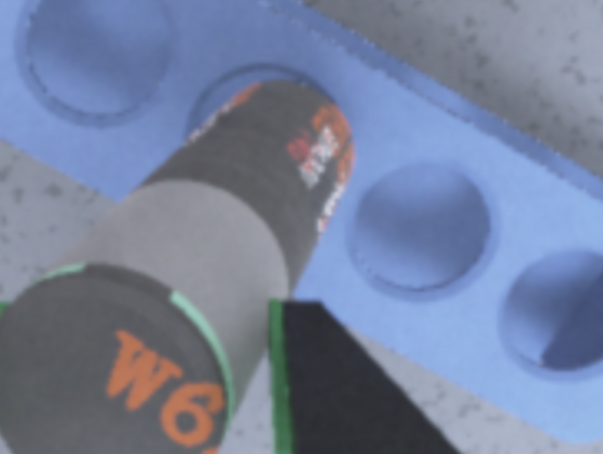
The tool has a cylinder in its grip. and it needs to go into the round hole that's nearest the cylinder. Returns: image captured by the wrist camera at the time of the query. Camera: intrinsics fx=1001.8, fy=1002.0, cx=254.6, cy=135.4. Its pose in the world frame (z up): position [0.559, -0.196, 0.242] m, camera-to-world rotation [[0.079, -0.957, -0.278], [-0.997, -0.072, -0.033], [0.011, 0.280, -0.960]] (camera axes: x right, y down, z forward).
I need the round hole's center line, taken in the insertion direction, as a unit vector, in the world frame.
[0.00, 0.00, -1.00]
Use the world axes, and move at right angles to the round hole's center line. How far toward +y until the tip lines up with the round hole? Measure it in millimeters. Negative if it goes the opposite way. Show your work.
Move to the right ≈ -3.8 mm, along [0.18, -0.98, 0.00]
Move away from the viewer ≈ -0.3 mm, along [-0.98, -0.18, 0.00]
y: -3.8 × -0.98 + -0.3 × -0.18 = 3.8 mm
=> 3.8
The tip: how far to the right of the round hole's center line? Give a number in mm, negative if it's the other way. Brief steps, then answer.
Tip at (283,148), round hole at (264,142)
Gap along the axis ≈ 4.5 mm
Pushed straight in, it lands at (283,142)
Its miss has a component of 18.1 px to the right
Scale that way ≈ 4.79 px/mm
Offset = 18.1 / 4.79 = 3.8 mm
=> 3.8
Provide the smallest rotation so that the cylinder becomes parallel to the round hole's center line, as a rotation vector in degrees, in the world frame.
[14, 1, 0]
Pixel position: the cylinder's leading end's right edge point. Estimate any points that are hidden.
(347,146)
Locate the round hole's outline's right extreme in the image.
(335,135)
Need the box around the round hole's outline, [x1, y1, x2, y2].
[194, 73, 335, 208]
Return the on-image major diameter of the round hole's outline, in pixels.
142
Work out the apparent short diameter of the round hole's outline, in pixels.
136
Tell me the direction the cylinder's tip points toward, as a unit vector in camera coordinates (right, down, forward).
[0.24, -0.27, 0.93]
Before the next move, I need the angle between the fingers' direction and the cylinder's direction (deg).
15
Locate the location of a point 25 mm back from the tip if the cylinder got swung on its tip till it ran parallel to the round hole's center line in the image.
(289,188)
